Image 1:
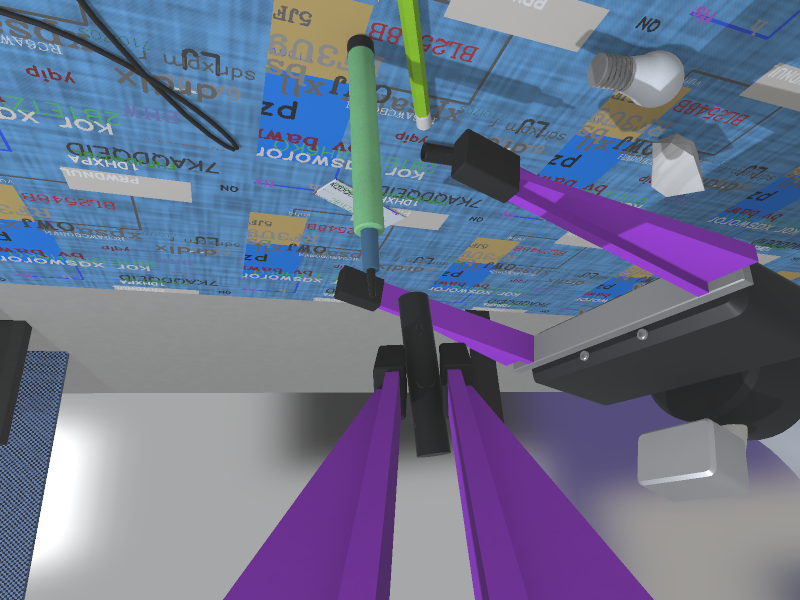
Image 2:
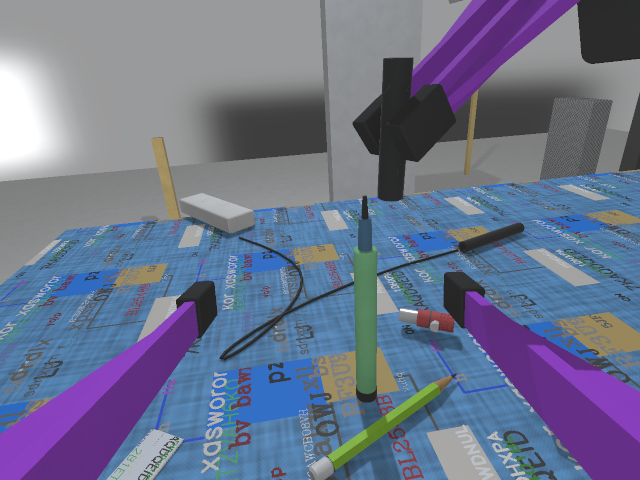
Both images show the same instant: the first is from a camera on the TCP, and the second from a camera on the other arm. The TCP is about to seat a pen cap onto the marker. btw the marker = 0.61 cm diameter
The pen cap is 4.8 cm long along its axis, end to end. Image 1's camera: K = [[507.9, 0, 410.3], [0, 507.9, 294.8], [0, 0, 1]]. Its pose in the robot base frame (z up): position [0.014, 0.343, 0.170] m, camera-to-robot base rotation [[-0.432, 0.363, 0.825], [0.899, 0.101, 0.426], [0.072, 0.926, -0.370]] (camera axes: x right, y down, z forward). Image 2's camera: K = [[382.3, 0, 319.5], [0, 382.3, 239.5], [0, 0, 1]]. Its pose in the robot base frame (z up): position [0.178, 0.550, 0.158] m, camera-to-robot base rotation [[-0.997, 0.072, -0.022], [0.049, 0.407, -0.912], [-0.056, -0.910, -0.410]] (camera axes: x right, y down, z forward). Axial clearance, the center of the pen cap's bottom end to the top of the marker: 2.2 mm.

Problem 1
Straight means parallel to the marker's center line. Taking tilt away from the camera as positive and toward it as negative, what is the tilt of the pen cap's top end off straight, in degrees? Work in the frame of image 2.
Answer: -2°

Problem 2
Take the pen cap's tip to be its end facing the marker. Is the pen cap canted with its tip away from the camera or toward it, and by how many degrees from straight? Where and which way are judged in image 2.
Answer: Tip away from the camera, 2°

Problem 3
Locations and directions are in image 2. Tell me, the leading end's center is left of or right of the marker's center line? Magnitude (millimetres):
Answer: 10 mm right

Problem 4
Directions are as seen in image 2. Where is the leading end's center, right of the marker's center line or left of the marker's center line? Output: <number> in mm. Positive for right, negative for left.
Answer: 10

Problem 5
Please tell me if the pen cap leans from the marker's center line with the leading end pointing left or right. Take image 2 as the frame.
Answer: Left

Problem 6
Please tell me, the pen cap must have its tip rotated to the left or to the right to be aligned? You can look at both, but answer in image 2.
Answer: To the right.

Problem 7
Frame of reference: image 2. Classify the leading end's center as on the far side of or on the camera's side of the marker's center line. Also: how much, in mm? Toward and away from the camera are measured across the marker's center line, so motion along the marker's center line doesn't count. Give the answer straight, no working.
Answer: 9 mm to the camera's side

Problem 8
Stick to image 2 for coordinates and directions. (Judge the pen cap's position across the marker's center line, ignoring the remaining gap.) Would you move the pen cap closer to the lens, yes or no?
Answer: No
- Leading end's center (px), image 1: (413, 297)
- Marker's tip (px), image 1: (372, 296)
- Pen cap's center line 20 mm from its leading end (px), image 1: (421, 358)
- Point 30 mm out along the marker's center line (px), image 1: (376, 389)
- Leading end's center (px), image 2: (390, 197)
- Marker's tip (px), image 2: (364, 196)
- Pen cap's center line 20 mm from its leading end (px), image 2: (393, 144)
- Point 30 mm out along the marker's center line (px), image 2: (364, 119)
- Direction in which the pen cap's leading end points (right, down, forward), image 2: [0.03, 0.89, 0.45]
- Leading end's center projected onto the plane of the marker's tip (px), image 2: (390, 202)
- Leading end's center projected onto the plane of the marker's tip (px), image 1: (412, 290)
